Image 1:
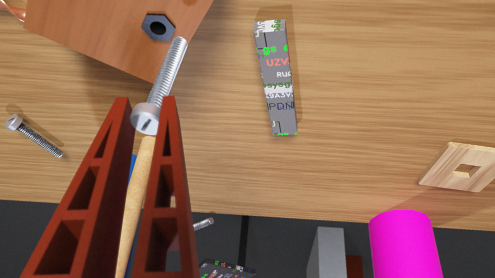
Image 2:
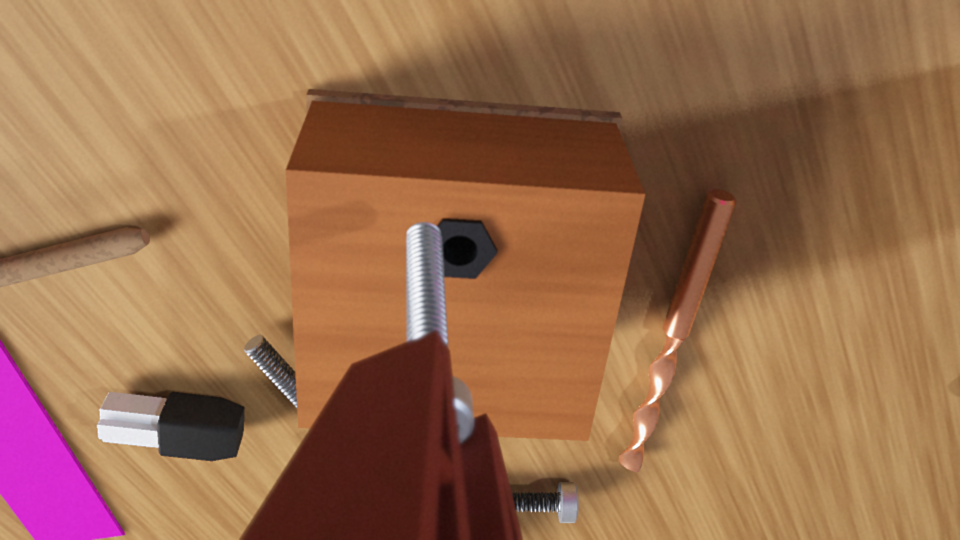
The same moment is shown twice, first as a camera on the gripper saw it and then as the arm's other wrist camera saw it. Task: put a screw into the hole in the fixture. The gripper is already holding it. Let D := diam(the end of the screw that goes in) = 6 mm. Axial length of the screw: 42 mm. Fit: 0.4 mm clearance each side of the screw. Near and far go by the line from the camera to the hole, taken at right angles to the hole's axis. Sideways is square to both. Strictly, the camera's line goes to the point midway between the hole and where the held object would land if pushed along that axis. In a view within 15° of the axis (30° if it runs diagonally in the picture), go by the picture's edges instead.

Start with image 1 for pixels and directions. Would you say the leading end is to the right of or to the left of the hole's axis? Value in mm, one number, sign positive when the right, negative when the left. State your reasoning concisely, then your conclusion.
Leading end at [180, 42], hole at [158, 28]
Gap along the axis ≈ 9.8 mm
Pushed straight in, it lands at [184, 26]
Its miss has a component of 25.1 px to the right
Scale that way ≈ 2.57 px/mm
Offset = 25.1 / 2.57 = 9.8 mm
=> 9.8
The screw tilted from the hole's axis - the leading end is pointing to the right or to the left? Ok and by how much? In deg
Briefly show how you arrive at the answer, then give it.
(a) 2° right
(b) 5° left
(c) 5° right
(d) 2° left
Leading end at [180, 42]
30 mm back along its center line: [157, 98]
If it were straight, that would be at [165, 98]
The difference has a component of 7.4 px to the left
At about 3.01 px/mm, that's 7.4 / 3.01 = 2.5 mm
Its tail end leans asin(2.5 / 30) = 5° that way, so its leading end points to the right
=> c
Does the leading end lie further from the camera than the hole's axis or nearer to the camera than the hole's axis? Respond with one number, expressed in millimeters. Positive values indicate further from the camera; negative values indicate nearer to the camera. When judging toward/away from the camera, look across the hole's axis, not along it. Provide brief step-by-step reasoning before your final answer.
Image 1: leading end at [180, 42], hole at [158, 28]
Image 2: leading end at [424, 235], hole at [459, 250]
Let g be the gap along the axis, d the offset away from image 1's camera, and s the offset to the right in image 1
s ≈ 9.8 mm
In image 1 it looks 1.8 mm out along the axis: 0.64 g + 0.77 d - 0.03 s = 1.8
In image 2 it looks -6.0 mm across the axis (right is positive): 1.0 d - 0.06 s = -6.0
Solving: g = 9.8 mm, d = -5.4 mm
=> -5.4
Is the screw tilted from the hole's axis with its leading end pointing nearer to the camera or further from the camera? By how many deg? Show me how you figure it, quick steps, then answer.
Leading end at [180, 42]
30 mm back along its center line: [157, 98]
If it were straight, that would be at [165, 98]
The difference has a component of 2.5 px further from the camera
At about 1.94 px/mm, that's 2.5 / 1.94 = 1.3 mm
Its tail end leans asin(1.3 / 30) = 2° that way, so its leading end points nearer to the camera
=> 2° nearer
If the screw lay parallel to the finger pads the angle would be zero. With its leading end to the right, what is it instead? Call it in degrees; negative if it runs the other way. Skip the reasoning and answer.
11
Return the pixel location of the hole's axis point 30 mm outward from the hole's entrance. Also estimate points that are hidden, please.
[140, 79]
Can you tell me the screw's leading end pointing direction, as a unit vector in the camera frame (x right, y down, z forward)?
[0.17, -0.78, 0.60]
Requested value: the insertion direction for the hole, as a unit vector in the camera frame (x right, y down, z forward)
[0.08, -0.78, 0.62]
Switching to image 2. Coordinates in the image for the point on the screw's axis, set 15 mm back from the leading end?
[425, 292]
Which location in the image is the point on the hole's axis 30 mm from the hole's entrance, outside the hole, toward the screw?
[460, 355]
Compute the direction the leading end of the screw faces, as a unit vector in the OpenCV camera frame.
[-0.07, -0.62, 0.78]
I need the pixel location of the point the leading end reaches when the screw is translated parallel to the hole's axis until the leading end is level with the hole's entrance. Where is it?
[425, 206]
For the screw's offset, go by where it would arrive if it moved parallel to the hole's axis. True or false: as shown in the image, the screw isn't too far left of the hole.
False
